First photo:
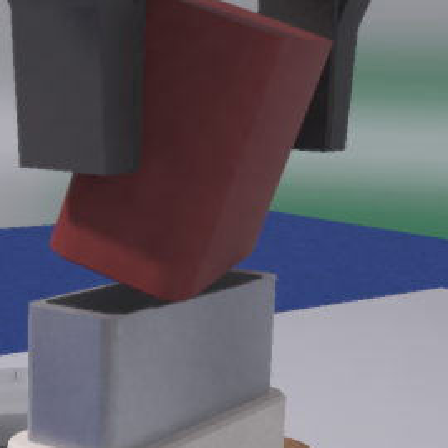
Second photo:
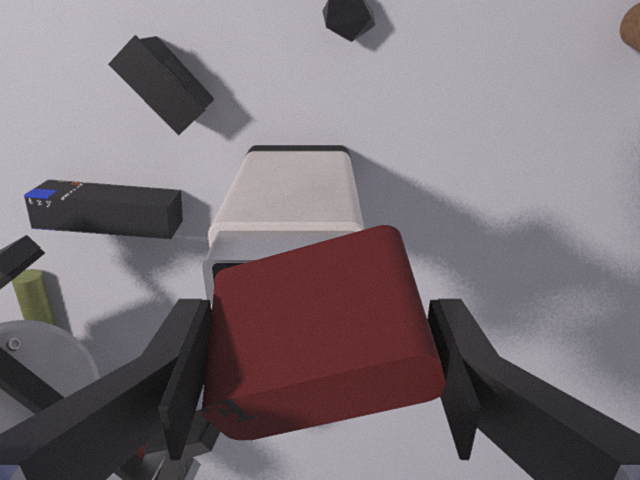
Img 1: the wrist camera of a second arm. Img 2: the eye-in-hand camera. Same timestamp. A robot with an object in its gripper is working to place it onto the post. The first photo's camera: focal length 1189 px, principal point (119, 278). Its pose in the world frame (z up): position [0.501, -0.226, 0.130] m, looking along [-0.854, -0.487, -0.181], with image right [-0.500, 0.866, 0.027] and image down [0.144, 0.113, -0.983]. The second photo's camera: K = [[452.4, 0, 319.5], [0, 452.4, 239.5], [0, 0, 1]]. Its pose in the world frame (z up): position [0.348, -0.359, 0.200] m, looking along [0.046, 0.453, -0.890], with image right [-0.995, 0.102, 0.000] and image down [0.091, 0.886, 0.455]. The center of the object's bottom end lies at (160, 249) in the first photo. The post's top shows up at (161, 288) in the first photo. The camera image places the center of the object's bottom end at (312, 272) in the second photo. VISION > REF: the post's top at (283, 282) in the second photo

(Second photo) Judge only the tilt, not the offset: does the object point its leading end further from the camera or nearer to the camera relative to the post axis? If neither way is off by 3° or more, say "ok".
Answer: Nearer

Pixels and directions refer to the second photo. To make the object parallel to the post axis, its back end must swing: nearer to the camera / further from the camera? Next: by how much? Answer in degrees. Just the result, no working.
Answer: Nearer, 17°

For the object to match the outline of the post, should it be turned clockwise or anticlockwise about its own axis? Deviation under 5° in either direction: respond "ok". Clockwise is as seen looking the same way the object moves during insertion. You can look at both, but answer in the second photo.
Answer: Clockwise

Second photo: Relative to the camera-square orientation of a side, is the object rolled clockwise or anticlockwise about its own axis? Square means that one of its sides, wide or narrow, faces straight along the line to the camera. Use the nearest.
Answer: Anticlockwise

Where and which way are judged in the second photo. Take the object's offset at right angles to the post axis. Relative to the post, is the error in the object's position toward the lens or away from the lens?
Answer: Toward the lens

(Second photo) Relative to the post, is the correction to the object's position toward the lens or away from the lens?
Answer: Away from the lens

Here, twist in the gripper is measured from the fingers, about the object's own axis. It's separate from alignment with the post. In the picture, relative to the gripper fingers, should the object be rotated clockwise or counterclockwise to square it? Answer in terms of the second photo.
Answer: It should be rotated clockwise.

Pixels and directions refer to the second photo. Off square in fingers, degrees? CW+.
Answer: -17°

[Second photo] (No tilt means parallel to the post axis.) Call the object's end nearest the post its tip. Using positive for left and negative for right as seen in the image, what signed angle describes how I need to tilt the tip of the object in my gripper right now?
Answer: -7°
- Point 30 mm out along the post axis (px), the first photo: (169, 57)
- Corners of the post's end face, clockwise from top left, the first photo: (21, 304), (200, 263), (281, 274), (112, 320)
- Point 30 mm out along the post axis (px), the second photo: (272, 363)
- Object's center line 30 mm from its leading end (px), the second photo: (323, 384)
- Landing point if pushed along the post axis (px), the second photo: (312, 264)
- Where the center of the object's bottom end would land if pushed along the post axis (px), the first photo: (159, 275)
